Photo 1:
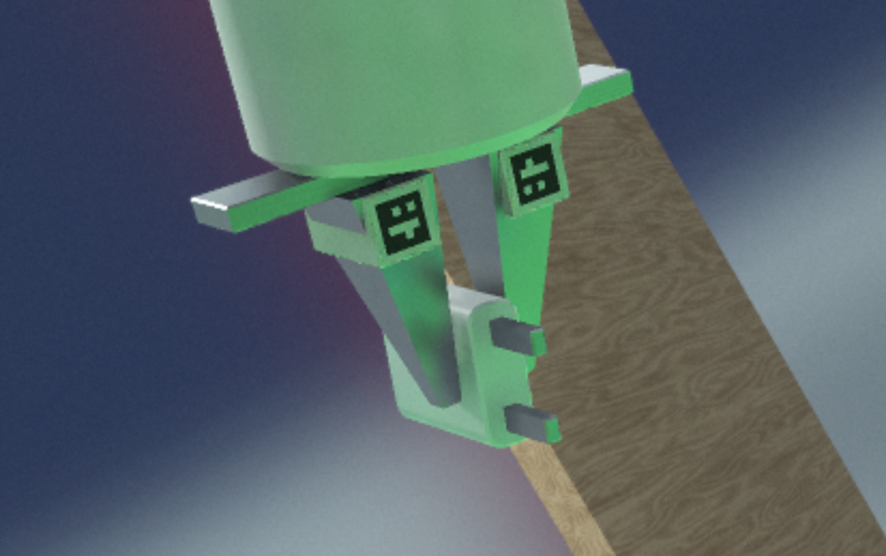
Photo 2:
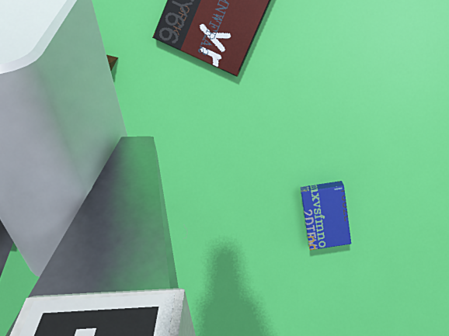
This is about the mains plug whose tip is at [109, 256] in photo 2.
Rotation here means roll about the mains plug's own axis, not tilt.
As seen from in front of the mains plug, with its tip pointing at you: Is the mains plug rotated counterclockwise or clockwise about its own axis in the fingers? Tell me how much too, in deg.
clockwise, 5 degrees
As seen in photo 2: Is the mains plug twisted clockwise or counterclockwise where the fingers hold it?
counterclockwise
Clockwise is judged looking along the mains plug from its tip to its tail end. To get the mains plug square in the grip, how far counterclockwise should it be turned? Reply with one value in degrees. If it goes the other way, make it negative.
5
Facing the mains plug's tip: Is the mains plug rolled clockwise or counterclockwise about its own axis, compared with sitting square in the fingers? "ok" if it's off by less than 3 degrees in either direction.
clockwise
